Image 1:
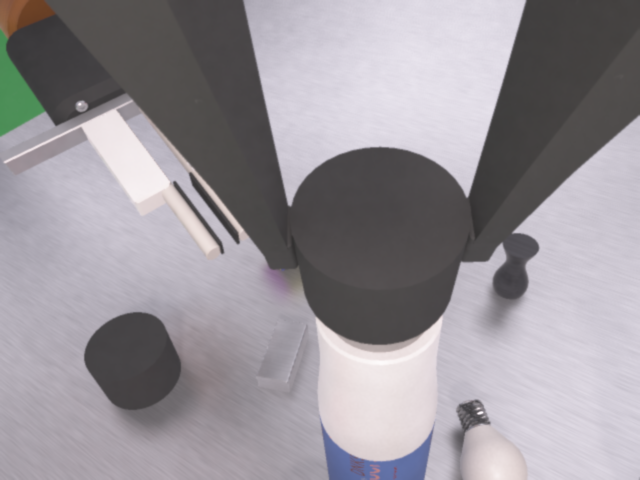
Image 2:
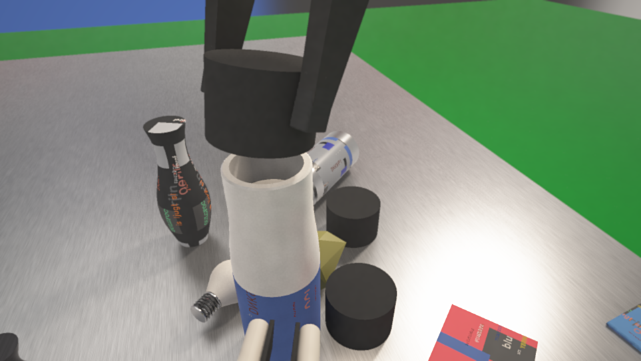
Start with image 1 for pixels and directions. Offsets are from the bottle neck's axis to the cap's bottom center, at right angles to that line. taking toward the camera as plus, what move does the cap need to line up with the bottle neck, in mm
+1.8 mm

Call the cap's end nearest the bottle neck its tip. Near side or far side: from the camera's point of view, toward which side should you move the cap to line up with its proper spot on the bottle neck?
Near side

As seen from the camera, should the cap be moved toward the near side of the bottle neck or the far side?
near

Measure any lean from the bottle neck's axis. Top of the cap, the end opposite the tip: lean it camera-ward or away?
Away

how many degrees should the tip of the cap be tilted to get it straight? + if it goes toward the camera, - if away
+11°
